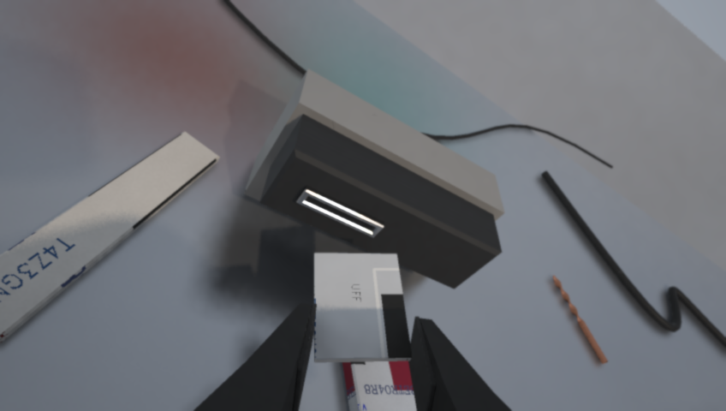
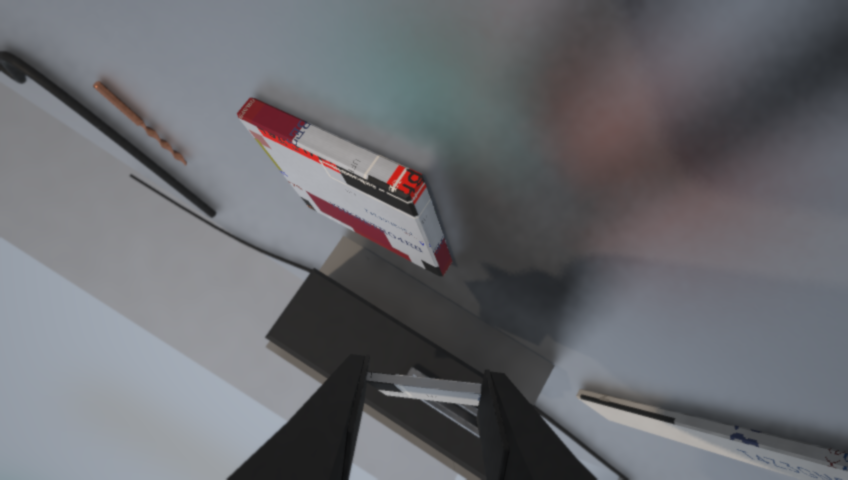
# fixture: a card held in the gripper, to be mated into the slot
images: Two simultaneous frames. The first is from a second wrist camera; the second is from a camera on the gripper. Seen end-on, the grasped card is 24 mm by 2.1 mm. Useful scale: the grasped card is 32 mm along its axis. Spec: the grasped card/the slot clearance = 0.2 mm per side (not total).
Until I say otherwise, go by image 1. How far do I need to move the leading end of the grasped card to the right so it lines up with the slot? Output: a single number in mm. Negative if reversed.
-5

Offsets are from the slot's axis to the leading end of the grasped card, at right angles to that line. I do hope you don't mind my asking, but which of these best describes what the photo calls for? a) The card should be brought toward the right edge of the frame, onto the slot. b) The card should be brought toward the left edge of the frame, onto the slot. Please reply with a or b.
b

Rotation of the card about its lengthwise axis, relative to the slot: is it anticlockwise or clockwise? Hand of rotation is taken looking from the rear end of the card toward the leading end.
anticlockwise

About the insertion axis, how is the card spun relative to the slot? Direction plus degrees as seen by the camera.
CCW 25°

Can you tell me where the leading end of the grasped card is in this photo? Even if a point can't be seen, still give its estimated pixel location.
[355, 255]

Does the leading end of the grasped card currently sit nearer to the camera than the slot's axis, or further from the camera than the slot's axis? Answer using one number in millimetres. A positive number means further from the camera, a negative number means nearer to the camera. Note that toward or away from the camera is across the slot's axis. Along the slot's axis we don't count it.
1

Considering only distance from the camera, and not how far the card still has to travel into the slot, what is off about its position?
It is too far from the camera

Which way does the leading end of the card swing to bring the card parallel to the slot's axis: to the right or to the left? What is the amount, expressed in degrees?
right, 7°

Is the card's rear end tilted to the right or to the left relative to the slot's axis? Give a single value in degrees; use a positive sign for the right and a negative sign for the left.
7

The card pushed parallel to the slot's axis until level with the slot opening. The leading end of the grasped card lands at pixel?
[358, 219]

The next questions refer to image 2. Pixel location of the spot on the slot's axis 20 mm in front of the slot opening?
[454, 402]

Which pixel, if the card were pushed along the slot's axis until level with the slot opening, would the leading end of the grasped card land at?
[429, 397]

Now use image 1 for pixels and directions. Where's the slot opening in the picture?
[341, 215]

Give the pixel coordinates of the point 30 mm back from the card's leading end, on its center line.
[363, 352]

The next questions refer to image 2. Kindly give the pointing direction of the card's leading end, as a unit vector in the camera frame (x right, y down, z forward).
[0.07, 0.35, 0.93]

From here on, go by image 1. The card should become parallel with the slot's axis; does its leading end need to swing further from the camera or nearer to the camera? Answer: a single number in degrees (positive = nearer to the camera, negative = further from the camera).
-3

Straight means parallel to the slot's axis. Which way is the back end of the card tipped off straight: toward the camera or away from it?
The back end is tipped away from the camera.

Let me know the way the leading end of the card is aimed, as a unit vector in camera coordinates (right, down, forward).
[-0.07, -0.73, 0.68]

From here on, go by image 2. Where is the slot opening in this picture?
[447, 403]

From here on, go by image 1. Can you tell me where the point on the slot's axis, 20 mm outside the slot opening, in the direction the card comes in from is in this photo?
[335, 265]

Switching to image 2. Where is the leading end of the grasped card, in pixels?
[432, 396]

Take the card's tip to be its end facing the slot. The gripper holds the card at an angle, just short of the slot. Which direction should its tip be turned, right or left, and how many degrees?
Left, 7 degrees

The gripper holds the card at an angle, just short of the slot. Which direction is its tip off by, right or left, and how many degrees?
Right, 7 degrees
